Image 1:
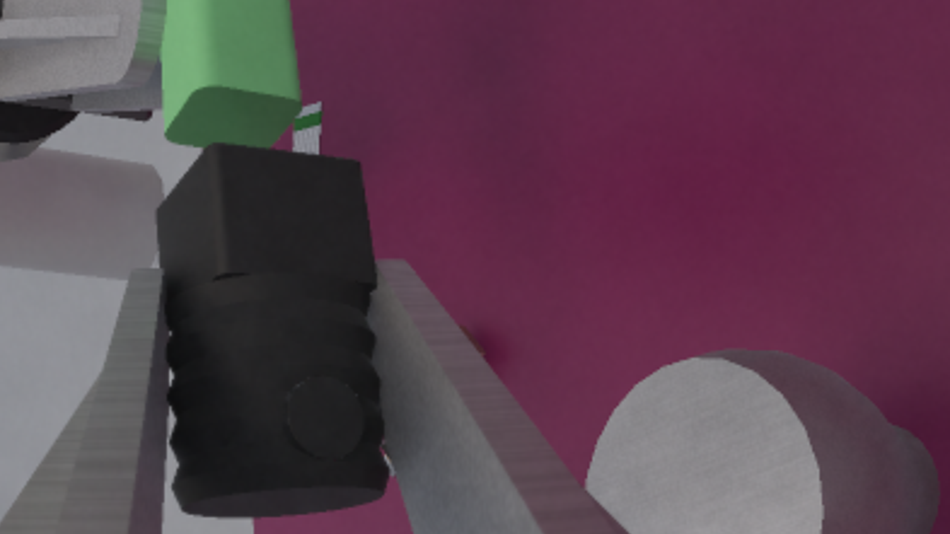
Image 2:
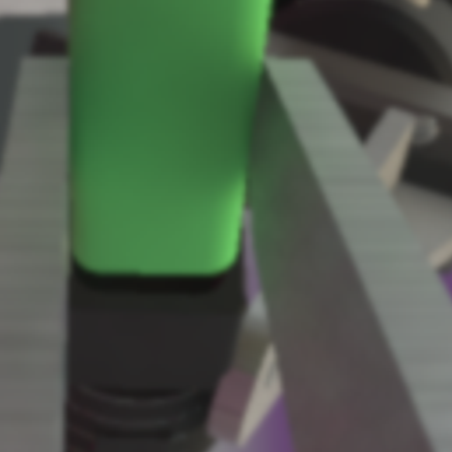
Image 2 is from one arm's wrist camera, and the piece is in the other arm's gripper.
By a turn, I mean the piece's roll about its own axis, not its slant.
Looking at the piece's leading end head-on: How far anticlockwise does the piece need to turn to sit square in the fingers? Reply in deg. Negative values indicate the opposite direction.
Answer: -22

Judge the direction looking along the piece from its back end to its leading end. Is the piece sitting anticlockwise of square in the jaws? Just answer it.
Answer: No
